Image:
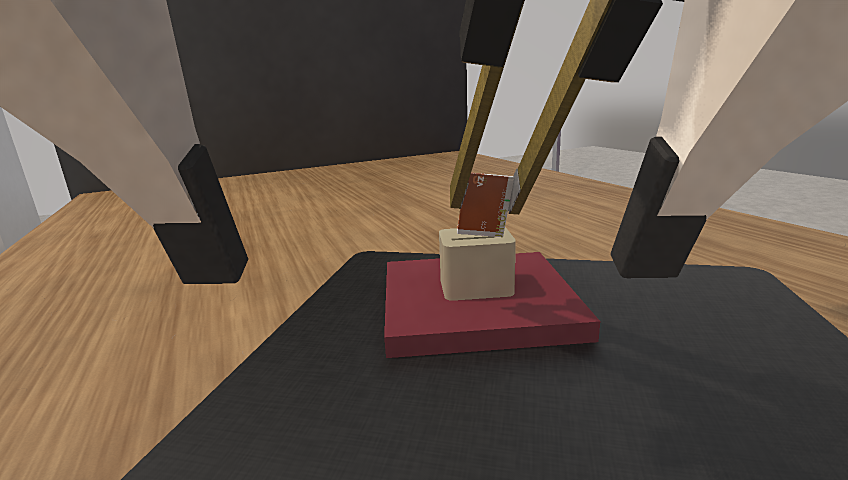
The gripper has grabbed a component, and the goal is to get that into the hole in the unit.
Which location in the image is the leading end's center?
(479, 235)
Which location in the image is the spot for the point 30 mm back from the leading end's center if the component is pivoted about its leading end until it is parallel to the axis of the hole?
(479, 177)
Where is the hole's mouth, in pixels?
(473, 238)
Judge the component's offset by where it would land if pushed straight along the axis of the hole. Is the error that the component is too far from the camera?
No
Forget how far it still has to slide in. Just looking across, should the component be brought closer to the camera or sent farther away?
farther away
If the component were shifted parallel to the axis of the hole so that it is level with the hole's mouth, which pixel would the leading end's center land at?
(479, 250)
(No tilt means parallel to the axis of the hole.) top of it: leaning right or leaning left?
right
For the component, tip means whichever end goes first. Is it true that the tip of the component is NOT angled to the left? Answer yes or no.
no
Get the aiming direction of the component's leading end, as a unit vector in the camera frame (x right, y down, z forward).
[-0.10, 0.92, 0.38]
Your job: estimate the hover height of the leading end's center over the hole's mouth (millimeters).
8.5 mm
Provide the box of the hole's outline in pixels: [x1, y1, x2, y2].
[451, 235, 496, 240]
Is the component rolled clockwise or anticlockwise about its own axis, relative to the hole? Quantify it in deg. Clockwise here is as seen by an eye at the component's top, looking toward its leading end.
0°
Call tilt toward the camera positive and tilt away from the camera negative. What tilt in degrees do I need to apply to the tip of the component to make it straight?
+2°
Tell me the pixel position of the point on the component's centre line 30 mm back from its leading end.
(489, 178)
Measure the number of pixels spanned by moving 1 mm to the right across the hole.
1.8
